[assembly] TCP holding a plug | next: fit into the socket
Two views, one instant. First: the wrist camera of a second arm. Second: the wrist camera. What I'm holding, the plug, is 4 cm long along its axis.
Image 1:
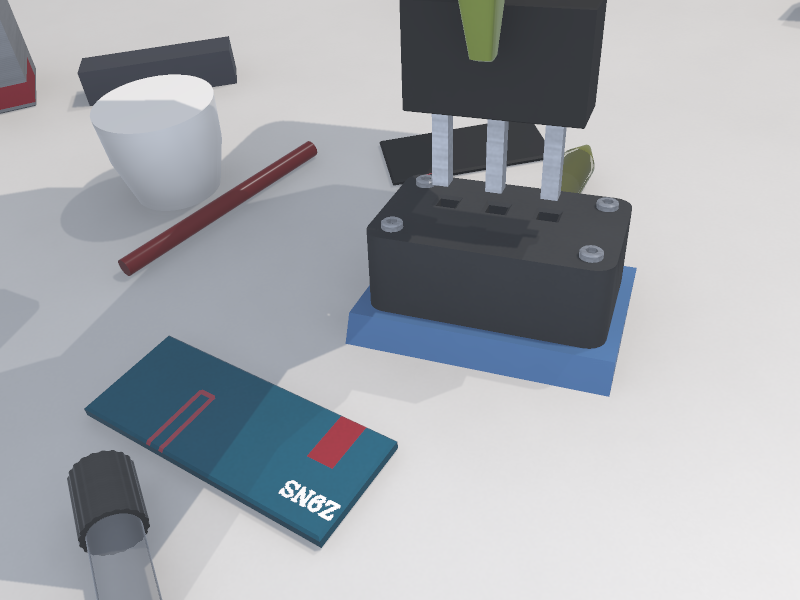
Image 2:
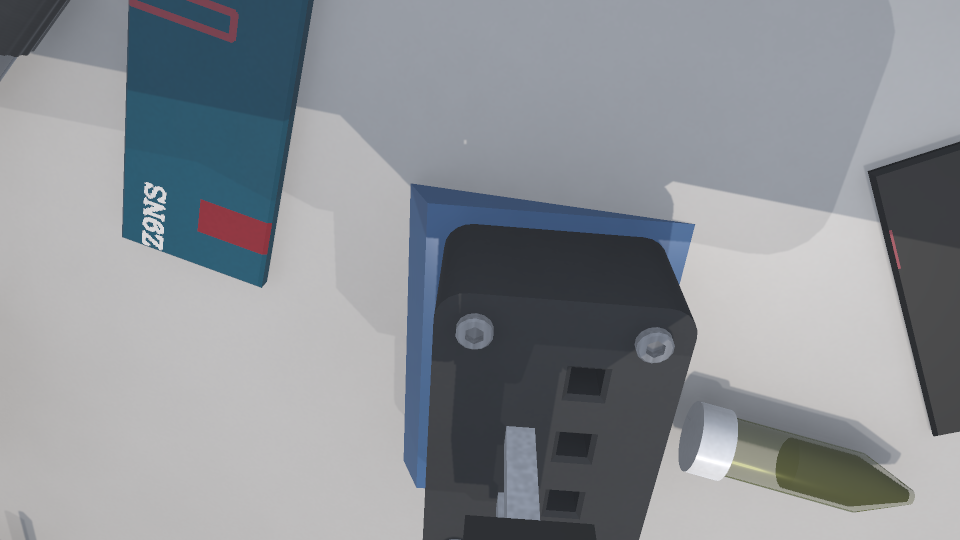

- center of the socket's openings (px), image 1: (496, 207)
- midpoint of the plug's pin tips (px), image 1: (495, 189)
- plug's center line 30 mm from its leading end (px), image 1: (501, 49)
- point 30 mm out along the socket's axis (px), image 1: (501, 80)
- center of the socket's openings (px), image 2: (574, 448)
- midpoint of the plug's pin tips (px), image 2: (510, 502)
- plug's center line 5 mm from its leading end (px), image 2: (510, 532)
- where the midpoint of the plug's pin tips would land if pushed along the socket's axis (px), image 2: (509, 452)
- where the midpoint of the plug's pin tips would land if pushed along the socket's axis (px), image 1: (493, 227)
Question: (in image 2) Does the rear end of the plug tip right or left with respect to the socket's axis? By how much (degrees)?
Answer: 0°
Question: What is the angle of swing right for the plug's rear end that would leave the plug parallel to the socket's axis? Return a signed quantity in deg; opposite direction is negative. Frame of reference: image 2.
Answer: 0
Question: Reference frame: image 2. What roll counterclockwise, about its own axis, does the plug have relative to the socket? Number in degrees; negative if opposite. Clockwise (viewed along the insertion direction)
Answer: 0
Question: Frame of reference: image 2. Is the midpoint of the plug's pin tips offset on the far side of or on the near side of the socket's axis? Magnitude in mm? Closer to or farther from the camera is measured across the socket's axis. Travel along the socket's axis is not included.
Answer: far side, 0.2 mm
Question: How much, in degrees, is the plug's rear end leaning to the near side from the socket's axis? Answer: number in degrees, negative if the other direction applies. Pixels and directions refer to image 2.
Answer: 0
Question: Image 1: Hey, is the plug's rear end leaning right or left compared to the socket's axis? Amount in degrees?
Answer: 0°
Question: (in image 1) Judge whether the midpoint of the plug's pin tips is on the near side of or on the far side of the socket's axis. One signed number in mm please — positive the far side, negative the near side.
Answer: -9.5
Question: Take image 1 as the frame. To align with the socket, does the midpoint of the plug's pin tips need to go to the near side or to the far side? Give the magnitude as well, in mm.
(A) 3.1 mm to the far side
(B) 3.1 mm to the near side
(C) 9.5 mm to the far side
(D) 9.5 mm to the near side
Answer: C
